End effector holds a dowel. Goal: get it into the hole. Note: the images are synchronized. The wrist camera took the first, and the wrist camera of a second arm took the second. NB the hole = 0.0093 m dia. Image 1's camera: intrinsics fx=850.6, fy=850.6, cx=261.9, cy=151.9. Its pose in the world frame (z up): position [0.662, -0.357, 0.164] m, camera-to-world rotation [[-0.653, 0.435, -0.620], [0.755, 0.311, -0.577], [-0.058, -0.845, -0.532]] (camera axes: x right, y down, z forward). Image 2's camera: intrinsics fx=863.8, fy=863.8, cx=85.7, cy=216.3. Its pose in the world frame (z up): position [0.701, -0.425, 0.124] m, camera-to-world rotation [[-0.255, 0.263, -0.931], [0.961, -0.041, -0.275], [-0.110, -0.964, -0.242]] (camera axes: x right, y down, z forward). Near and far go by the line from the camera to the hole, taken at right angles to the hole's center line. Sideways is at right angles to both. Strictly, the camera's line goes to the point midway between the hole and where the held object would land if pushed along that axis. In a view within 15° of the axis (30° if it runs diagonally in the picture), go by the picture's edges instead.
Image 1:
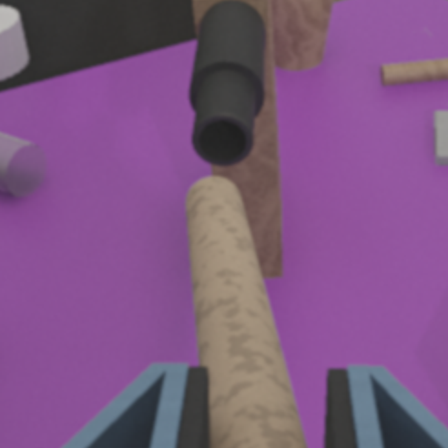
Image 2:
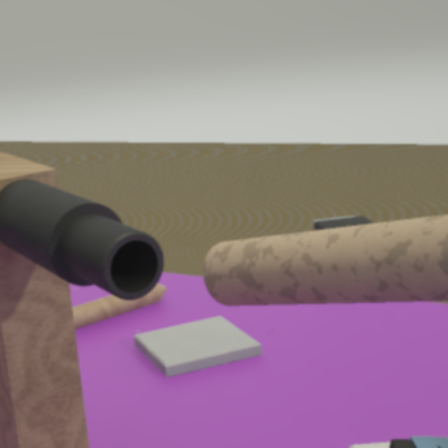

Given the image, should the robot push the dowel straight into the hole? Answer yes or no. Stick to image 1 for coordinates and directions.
No. Swing the dowel's rear end 5 deg left and 16 deg away from the camera, pivoting on its tip. Move the dowel 0.7 mm right and 5.1 mm away from the camera. Then slide it straight in.
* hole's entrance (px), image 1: (222, 141)
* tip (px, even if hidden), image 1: (212, 200)
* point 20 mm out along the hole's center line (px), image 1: (217, 201)
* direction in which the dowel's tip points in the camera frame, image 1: [-0.12, -0.29, 0.95]
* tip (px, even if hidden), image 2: (222, 274)
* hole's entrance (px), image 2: (134, 266)
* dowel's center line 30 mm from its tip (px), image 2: (394, 261)
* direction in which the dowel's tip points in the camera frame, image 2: [-0.51, 0.10, 0.86]
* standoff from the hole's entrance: 26.9 mm
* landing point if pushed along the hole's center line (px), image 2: (132, 237)
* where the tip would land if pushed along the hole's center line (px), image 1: (220, 117)
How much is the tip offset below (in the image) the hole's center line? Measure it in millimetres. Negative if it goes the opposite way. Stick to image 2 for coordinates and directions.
-4.4
